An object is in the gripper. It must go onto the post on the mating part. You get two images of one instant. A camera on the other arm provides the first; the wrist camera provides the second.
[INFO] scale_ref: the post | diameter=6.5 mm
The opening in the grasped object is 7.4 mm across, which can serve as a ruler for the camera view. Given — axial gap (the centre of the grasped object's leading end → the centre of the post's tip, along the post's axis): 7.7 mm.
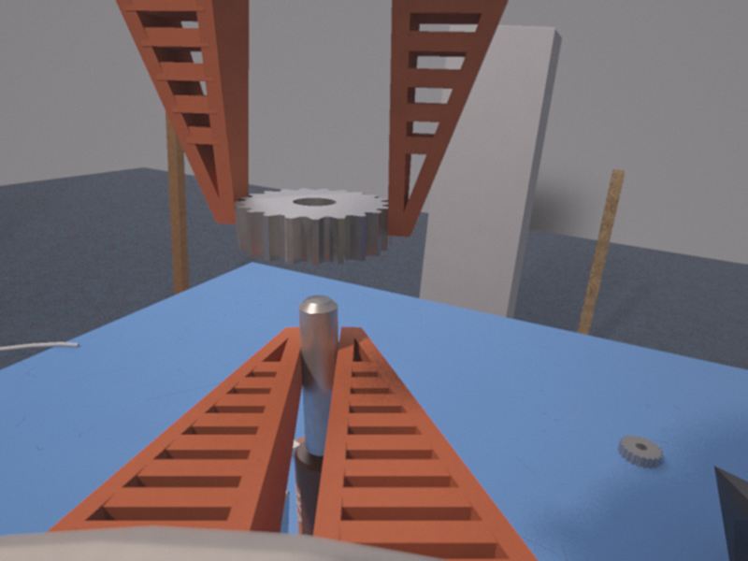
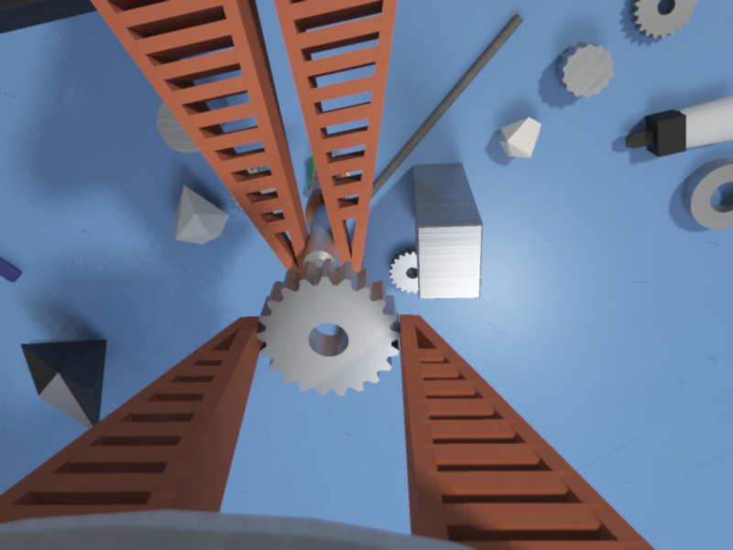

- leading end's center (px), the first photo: x=314, y=242
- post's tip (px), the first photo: x=318, y=299
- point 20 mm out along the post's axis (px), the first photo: x=313, y=176
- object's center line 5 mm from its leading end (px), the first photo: x=314, y=213
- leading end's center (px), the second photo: x=331, y=319
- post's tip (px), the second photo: x=318, y=268
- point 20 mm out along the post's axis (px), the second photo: x=311, y=322
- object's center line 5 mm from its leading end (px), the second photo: x=329, y=333
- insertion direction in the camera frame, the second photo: [-0.02, -0.46, 0.89]
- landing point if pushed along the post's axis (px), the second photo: x=332, y=299
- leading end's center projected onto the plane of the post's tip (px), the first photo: x=316, y=284

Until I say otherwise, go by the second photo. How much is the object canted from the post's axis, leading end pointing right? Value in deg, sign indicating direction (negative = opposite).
2

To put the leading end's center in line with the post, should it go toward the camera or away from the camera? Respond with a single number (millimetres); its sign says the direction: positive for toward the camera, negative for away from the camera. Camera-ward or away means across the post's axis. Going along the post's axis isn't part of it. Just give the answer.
6.9

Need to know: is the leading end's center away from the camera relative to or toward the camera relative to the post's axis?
away

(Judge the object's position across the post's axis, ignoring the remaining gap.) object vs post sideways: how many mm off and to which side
3.4 mm, right

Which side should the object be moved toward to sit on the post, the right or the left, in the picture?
left

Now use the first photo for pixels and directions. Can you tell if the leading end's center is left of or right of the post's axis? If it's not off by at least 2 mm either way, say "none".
none

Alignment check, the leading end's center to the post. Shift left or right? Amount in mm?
right, 0.2 mm
